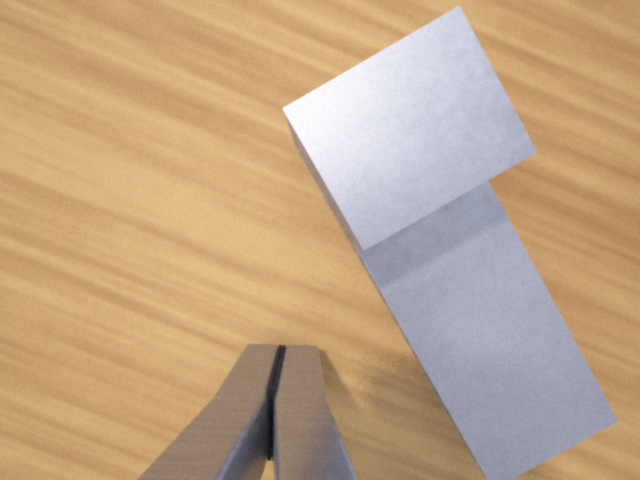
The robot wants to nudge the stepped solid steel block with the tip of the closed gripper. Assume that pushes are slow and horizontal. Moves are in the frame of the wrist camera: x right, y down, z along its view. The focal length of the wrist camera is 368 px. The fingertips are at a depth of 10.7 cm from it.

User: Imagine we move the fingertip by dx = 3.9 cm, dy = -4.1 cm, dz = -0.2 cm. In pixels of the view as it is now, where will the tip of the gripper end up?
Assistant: (419, 232)

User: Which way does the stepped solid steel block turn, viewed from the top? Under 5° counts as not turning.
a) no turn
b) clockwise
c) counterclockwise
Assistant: a
